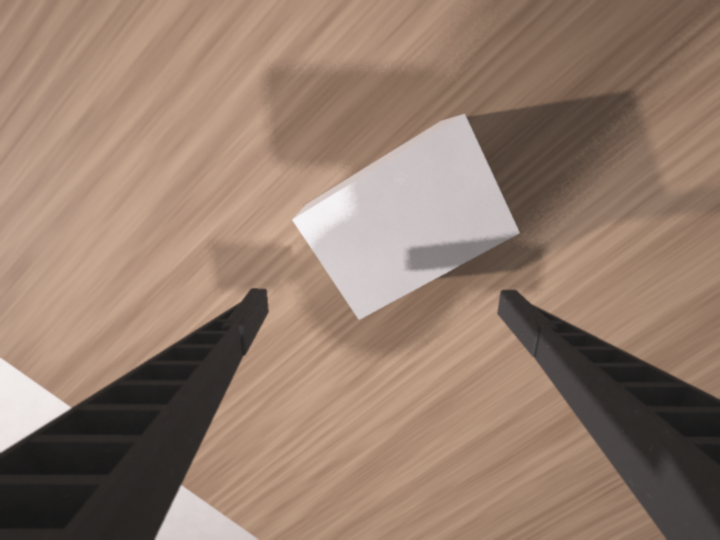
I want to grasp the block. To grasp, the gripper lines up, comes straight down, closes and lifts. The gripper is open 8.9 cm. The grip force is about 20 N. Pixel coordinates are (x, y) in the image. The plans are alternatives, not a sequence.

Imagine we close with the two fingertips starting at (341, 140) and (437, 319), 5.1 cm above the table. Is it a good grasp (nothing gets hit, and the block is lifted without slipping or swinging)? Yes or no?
No

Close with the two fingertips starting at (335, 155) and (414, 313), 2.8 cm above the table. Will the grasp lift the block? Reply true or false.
true

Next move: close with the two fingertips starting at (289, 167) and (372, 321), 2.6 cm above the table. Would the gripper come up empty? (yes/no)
no

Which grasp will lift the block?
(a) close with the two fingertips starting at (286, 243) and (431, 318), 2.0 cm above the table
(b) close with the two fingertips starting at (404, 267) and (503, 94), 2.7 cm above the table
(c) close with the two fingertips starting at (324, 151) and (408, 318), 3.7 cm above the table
(c)

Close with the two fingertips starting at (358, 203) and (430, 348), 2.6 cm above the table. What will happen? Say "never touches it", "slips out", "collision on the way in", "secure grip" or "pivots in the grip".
collision on the way in

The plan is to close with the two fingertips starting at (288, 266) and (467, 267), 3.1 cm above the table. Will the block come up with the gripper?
No

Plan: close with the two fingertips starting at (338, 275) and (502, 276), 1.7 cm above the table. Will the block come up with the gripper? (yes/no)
no

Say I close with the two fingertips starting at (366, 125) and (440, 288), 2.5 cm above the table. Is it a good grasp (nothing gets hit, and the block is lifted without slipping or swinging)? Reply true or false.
true

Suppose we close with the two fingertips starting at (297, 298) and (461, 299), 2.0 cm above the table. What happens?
It slips out as the fingers close.

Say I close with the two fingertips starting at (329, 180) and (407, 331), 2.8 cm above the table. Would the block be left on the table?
No.
